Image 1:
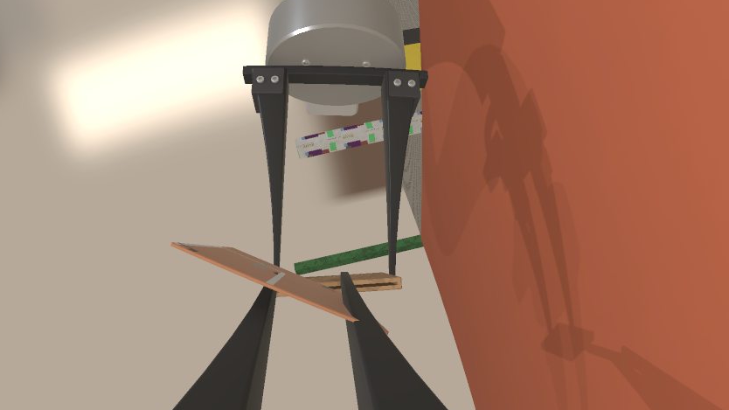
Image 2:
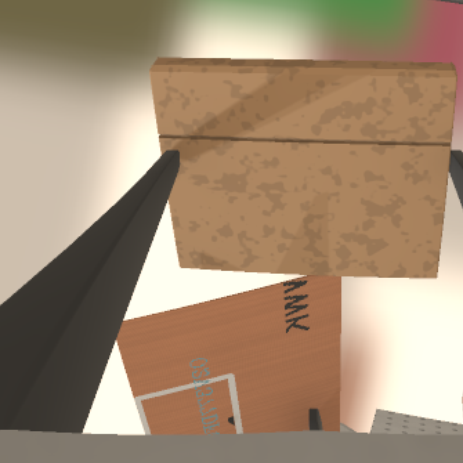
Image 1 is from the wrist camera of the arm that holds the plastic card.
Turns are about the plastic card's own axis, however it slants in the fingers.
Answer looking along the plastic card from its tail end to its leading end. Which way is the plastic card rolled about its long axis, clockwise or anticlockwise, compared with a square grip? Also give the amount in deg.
23° clockwise
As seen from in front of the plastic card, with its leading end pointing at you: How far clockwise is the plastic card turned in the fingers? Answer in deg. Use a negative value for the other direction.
-23
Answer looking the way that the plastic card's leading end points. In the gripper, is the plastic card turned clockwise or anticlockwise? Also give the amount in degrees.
23° clockwise
